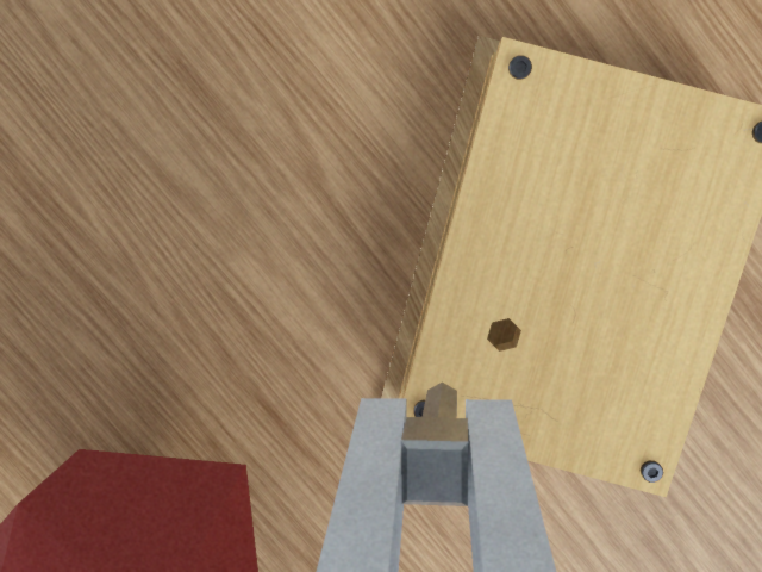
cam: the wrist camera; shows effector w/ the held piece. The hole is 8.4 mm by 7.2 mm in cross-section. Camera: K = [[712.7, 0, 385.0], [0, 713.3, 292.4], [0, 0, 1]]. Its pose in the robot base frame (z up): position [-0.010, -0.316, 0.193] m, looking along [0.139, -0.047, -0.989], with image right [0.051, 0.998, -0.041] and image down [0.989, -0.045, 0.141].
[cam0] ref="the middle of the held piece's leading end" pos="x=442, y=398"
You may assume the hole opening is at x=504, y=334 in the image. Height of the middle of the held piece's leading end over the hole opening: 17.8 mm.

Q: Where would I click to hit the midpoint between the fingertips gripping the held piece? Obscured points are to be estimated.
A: x=435, y=429
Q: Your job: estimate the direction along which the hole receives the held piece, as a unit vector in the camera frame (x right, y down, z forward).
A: [0.04, -0.14, 0.99]
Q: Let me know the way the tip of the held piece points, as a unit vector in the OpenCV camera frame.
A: [0.11, -0.11, 0.99]
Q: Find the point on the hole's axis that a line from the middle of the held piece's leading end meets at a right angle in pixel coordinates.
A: x=514, y=351
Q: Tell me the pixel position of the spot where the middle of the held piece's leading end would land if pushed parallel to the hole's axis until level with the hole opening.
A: x=439, y=376
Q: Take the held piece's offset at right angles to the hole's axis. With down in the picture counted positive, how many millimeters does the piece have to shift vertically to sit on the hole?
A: -10 mm
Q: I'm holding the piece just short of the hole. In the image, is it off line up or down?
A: down
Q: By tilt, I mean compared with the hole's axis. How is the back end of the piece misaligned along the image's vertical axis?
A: Tilted up
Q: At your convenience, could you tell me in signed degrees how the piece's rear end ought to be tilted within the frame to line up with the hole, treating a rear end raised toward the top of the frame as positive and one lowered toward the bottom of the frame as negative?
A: -2°
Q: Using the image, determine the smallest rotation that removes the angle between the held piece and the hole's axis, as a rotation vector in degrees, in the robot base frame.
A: [-4, 2, 0]
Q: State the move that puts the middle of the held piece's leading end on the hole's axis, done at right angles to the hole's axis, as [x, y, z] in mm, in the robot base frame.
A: [-9.5, 15.6, 0.0]
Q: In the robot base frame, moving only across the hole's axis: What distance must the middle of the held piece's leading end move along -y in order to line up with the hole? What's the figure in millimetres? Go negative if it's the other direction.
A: -16
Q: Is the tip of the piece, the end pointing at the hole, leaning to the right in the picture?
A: Yes
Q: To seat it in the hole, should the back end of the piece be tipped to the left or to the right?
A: right
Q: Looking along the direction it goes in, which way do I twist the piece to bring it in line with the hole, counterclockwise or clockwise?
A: Twist it 15° clockwise.
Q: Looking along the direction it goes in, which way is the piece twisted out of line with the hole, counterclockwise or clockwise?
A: It's twisted 15° counterclockwise out of line.
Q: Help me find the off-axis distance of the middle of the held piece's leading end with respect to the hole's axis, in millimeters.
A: 18 mm
